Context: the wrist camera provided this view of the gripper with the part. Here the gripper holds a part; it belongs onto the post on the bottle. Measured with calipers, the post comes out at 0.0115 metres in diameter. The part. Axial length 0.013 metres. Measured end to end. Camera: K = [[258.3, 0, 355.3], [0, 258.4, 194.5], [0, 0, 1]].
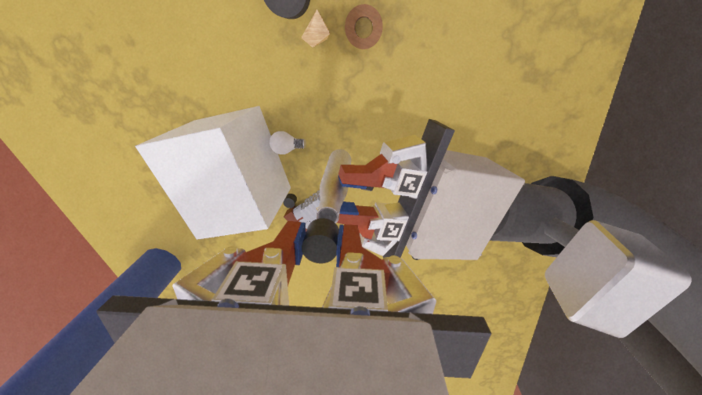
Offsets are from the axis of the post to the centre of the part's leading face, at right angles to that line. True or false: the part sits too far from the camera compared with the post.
True
